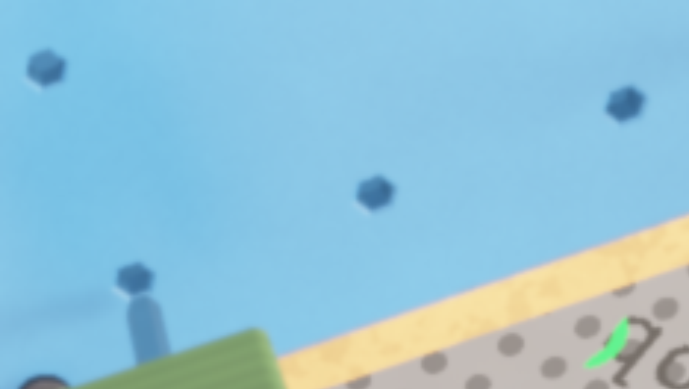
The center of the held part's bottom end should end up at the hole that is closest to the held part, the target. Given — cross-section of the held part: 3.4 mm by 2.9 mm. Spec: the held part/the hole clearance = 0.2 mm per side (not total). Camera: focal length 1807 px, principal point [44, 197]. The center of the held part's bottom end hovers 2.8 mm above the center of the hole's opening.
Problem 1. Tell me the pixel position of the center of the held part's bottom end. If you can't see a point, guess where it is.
[142, 308]
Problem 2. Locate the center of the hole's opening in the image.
[134, 281]
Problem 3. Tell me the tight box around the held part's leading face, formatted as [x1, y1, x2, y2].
[126, 293, 159, 322]
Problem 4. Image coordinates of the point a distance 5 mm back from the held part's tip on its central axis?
[149, 337]
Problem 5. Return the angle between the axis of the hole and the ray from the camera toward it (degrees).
29.7
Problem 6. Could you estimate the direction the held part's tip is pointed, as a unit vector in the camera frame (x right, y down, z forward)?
[-0.07, -0.48, 0.88]
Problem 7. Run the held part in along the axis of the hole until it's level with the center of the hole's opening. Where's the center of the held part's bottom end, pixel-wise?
[140, 293]
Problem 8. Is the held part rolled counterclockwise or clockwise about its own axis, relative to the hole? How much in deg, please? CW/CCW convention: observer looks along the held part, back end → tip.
2.6° clockwise
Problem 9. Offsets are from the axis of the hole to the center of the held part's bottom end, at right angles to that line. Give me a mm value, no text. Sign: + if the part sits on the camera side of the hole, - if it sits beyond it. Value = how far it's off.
-1.4
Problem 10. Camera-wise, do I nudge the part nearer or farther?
nearer
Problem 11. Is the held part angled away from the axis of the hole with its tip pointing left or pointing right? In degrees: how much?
1.3° left
